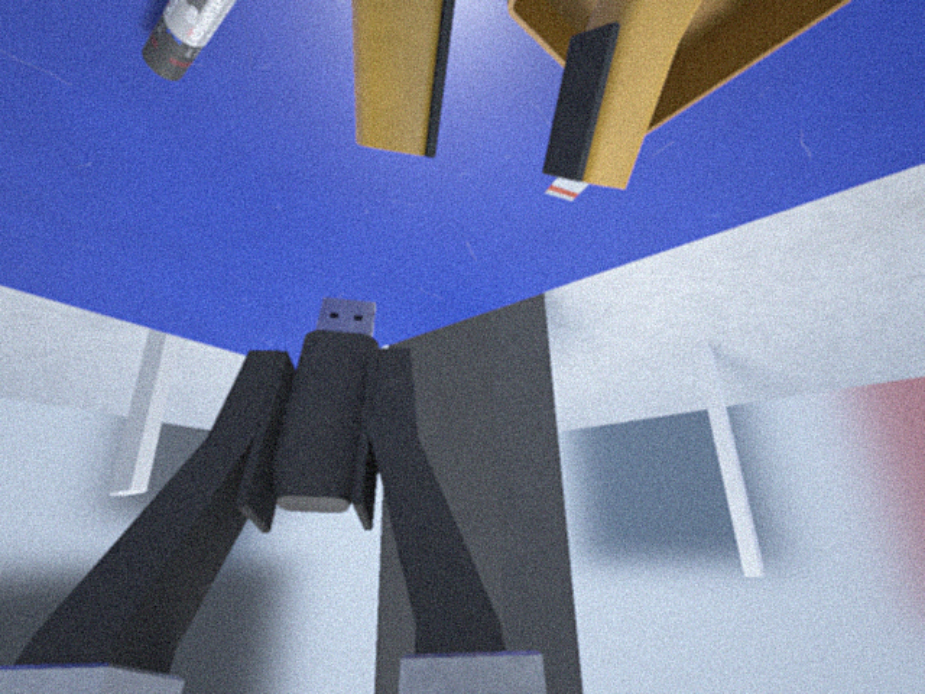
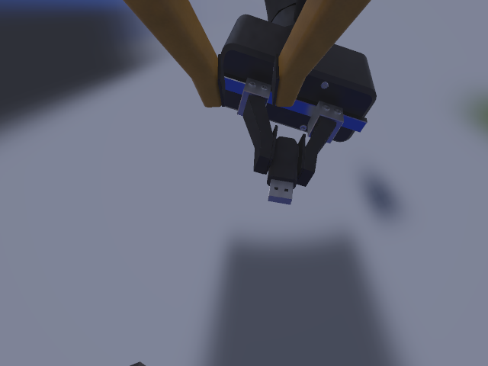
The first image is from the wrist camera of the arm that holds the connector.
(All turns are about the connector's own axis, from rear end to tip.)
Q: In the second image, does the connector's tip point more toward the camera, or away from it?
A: toward
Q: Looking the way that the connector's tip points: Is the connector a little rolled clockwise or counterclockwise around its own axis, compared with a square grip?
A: clockwise
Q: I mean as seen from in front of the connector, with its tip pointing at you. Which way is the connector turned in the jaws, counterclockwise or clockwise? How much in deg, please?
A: counterclockwise, 10°
